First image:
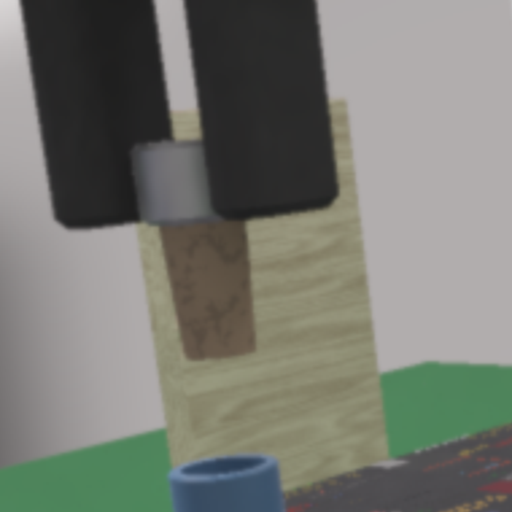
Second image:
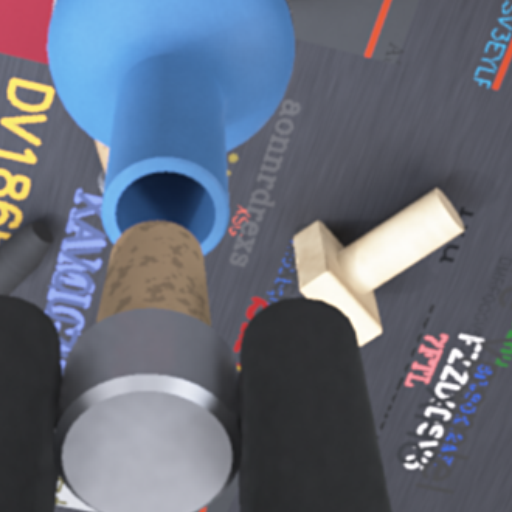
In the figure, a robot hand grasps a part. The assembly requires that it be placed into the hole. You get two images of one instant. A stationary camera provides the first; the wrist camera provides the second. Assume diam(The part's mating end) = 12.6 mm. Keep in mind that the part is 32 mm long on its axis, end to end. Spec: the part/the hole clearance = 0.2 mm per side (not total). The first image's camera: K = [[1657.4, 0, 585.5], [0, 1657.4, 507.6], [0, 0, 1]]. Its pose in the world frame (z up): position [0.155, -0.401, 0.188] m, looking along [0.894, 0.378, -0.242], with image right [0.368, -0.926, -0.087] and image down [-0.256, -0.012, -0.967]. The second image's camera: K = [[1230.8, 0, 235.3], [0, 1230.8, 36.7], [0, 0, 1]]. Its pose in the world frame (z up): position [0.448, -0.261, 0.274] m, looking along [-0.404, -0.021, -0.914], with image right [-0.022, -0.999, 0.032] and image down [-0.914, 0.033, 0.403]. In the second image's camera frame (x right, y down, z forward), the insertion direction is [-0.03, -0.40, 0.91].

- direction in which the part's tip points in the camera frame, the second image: [-0.03, -0.40, 0.92]
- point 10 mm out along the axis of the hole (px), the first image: (214, 401)
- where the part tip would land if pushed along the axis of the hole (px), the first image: (235, 459)

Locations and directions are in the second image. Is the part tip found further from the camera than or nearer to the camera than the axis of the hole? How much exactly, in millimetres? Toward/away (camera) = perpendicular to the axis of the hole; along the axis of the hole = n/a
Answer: 4.1 mm nearer
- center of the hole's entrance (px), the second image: (165, 214)
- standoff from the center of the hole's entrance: 16.5 mm
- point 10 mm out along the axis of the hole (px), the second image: (163, 258)
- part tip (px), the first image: (221, 354)
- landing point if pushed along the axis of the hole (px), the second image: (160, 187)

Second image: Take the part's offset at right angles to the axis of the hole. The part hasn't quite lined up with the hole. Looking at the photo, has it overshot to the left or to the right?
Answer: It has overshot to the left.

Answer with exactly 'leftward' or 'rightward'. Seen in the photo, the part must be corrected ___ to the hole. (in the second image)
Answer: rightward
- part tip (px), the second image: (157, 260)

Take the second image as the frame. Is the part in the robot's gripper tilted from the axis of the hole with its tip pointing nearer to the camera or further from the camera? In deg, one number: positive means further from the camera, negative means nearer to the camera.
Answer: 0

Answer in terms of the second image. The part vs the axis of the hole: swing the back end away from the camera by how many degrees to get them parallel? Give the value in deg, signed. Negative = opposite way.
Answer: 0
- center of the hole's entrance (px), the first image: (223, 465)
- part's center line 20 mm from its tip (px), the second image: (151, 372)

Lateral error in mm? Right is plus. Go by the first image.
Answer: 2.0 mm

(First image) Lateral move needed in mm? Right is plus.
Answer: -2.0 mm

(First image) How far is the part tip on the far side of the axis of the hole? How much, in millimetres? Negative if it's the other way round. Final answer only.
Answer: +3.7

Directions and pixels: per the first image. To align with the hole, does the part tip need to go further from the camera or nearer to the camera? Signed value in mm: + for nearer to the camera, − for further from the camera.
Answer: +3.7
